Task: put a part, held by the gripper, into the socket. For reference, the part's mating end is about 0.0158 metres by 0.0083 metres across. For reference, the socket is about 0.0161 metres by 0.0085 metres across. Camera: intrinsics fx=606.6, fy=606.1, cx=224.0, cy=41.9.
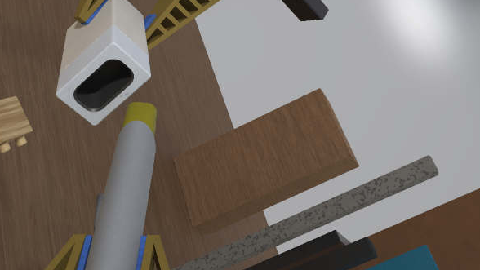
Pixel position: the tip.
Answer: [140, 124]

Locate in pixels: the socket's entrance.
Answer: [103, 85]

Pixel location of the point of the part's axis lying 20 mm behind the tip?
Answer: [131, 172]

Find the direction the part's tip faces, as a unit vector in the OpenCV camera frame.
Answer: [0.00, -0.48, 0.88]

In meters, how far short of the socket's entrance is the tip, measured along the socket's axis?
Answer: 0.0039 m

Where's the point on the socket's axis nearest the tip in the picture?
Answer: [103, 92]

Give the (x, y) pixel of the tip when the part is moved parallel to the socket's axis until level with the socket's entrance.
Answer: [140, 117]

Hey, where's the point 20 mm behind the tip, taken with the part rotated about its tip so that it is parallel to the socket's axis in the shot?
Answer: [144, 166]

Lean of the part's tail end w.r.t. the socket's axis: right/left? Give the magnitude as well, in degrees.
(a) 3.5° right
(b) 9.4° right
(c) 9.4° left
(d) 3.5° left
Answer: c

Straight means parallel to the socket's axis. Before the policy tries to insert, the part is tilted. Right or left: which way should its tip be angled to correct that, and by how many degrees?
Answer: Left, 9.4 degrees

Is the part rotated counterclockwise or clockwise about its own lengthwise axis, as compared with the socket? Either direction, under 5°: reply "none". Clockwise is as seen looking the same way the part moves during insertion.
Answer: Counterclockwise

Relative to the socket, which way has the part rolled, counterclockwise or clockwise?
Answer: Counterclockwise

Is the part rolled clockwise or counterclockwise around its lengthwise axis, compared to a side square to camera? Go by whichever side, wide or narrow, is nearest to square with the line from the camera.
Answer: Counterclockwise

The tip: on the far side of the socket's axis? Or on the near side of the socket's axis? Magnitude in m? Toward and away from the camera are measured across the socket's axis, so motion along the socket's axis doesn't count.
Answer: 0.0106 m to the far side

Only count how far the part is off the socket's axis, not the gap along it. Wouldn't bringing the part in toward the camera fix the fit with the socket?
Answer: Yes

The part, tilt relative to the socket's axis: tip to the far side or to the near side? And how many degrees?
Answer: 5.0° to the near side
